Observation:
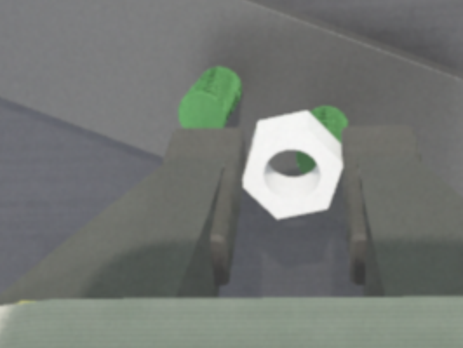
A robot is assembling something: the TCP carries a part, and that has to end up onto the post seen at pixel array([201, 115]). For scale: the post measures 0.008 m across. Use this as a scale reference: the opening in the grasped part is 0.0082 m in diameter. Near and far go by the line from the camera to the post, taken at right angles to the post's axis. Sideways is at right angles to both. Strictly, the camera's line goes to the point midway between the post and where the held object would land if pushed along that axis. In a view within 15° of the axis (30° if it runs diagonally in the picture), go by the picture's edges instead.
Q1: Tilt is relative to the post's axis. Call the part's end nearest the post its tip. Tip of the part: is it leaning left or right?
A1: Left.
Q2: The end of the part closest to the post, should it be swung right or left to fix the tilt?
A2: It should be swung right.
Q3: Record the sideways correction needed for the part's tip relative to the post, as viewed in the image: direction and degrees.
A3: Right, 6°
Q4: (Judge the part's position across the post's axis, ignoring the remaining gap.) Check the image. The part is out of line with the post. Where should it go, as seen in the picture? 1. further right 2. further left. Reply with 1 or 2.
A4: 2
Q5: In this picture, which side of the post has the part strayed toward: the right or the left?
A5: It has strayed toward the right.
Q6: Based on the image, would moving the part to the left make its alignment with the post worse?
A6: No
